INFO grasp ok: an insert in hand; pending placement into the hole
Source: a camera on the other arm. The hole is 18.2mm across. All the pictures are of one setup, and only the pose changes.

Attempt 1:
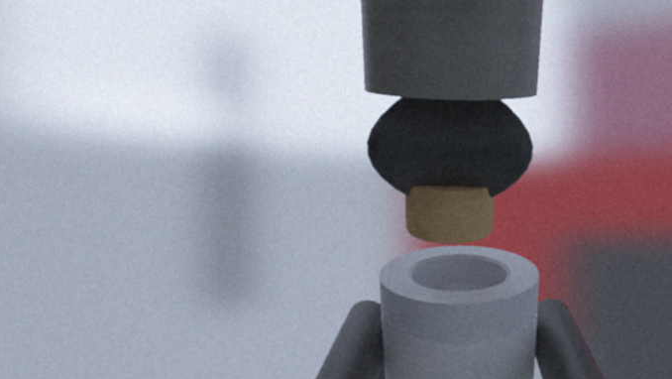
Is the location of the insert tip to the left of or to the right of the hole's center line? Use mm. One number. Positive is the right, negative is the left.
-2
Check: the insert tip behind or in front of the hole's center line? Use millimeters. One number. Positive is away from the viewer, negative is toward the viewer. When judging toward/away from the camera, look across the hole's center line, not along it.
0
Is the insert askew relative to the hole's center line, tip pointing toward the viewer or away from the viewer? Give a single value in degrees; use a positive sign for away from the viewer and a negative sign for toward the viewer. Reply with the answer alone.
+1
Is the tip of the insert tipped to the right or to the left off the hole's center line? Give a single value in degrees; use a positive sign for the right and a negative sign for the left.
-1
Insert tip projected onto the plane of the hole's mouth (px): [450, 271]

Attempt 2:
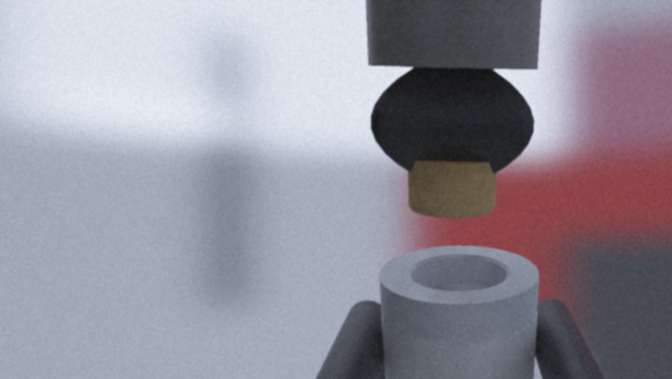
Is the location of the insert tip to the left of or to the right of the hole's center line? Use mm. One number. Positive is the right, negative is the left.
-1
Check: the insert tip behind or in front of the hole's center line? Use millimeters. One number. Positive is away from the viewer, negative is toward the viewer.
+2
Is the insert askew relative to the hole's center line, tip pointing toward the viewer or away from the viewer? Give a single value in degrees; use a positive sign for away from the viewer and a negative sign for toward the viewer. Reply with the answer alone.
-2
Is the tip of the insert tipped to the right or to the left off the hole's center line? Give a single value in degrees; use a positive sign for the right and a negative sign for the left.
-1
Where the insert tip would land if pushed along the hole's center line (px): [452, 268]
